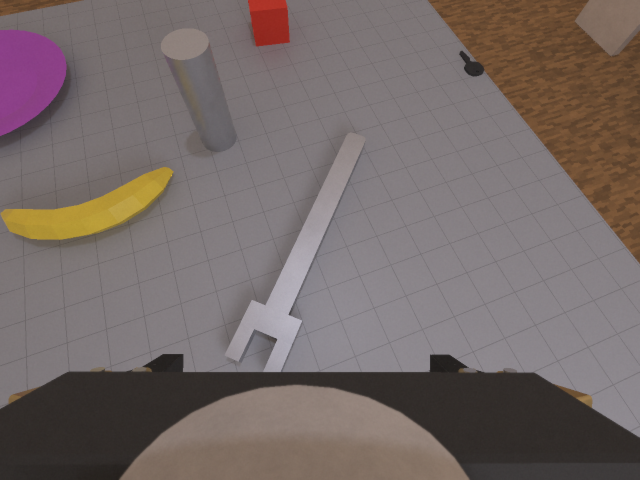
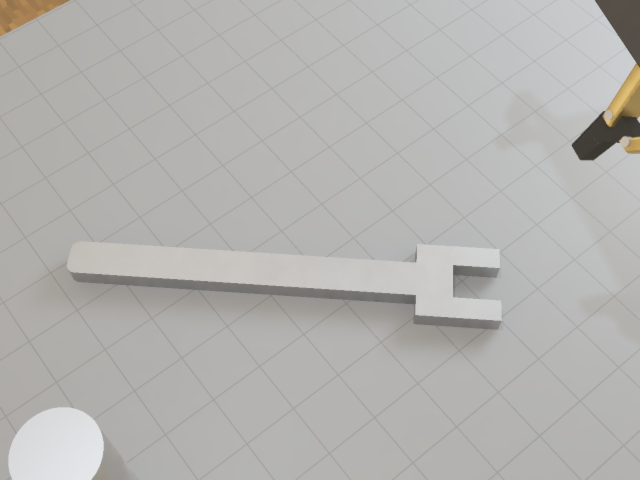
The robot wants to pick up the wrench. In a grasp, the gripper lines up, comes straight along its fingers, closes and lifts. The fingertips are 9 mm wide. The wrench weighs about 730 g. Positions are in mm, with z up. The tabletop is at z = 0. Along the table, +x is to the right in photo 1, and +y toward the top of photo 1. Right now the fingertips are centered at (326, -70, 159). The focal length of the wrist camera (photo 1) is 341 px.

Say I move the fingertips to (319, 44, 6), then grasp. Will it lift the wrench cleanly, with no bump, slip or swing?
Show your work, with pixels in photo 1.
Open fingertips: (249, 254) and (359, 254)
Their height above the table: 6 mm
Way in: clear.
The fingers overlap it by 10 mm from their tips.
Width at the pads: 29 mm
Once gripped, the pads press on it about 20° from head-on.
Weight: about 730 g
Center of mass: (307, 246)
That's more twist than the pads can resist.
Answer: No
